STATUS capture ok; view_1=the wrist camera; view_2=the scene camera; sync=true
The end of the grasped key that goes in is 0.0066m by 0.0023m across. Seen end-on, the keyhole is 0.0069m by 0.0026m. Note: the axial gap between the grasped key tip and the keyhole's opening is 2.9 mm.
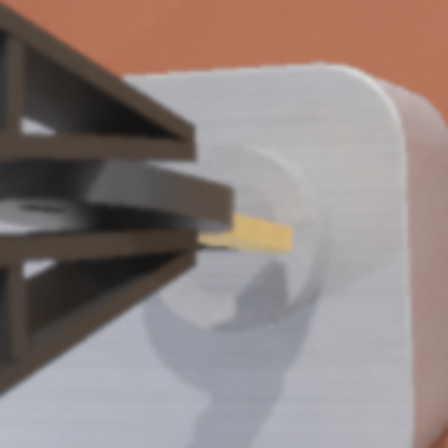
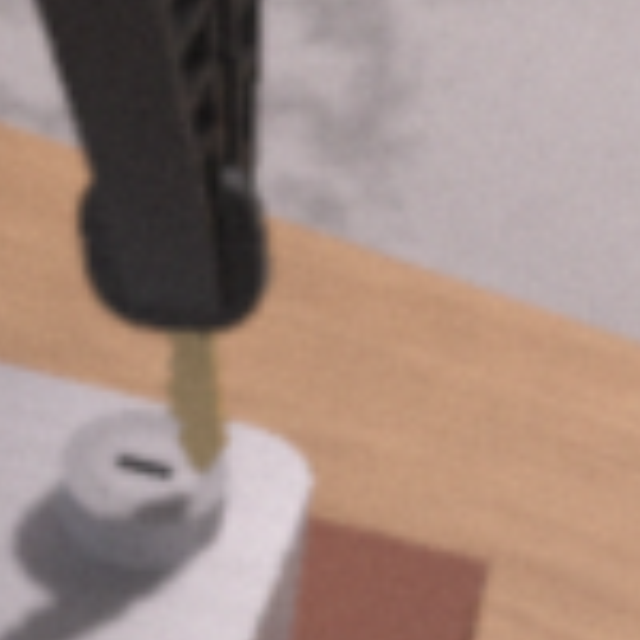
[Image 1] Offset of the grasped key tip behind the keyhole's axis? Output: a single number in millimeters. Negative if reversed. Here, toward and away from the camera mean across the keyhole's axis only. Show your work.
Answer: Image 1: tip at x=280, y=242, keyhole at x=225, y=238
Image 2: tip at x=202, y=467, keyhole at x=145, y=467
Let g be the gap along the axis, d the offset away from image 1's camera, and s the offset downward in image 1
s ≈ 1.1 mm
In image 1 it looks -5.6 mm out along the axis: 0.34 g + 0.94 d - 0.01 s = -5.6
In image 2 it looks 0.7 mm out along the axis: 0.73 g + 0.1 d - 0.68 s = 0.7
Solving: g = 2.9 mm, d = -7.0 mm
So: -7.0
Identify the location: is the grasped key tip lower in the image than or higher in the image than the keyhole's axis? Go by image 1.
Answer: lower
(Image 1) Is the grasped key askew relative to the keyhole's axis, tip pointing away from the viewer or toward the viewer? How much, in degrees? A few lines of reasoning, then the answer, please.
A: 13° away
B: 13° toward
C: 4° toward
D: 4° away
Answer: Tip at x=280, y=242
30 mm back along its center line: x=93, y=200
If it were straight, that would be at x=169, y=256
The difference has a component of 75.9 px away from the viewer
At about 10.89 px/mm, that's 75.9 / 10.89 = 7.0 mm
Its back end leans asin(7.0 / 30) = 13° that way, so its tip points toward the viewer
So: B
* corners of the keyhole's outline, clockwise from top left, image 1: x=195, y=227, x=255, y=225, x=256, y=249, x=196, y=251
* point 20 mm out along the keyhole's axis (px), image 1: x=152, y=245
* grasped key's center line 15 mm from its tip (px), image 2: x=188, y=357
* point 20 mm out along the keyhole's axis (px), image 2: x=157, y=342
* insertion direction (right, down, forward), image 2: [-0.02, 0.70, 0.71]
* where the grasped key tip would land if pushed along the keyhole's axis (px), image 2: x=200, y=484
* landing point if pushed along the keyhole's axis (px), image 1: x=288, y=241
